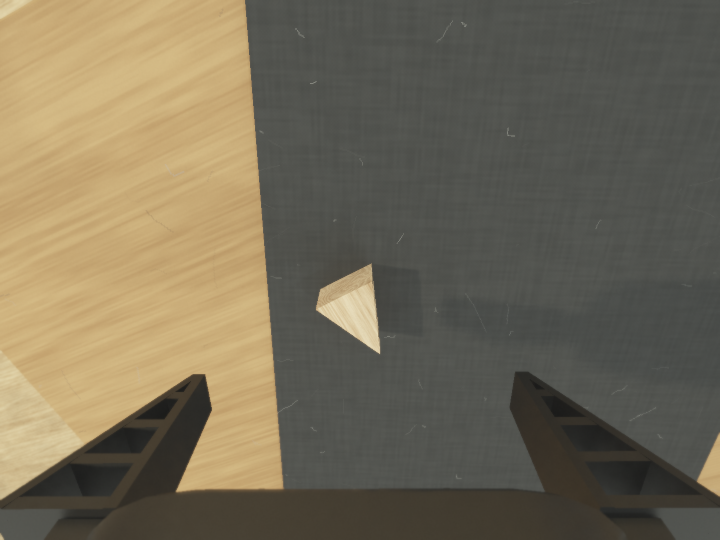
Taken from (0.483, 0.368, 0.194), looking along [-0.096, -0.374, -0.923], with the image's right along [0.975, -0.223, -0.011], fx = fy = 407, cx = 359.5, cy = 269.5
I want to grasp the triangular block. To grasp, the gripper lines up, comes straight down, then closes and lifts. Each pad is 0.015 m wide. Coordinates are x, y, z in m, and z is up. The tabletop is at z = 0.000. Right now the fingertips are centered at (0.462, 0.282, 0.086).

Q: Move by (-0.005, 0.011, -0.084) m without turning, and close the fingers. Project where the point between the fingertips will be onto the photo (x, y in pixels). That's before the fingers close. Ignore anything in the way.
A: (347, 267)

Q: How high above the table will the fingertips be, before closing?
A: 0.003 m

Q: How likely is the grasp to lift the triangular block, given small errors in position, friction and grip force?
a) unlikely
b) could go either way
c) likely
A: b

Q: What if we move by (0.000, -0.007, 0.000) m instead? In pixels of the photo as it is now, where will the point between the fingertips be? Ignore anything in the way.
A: (363, 408)

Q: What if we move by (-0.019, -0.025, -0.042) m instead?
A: (331, 380)
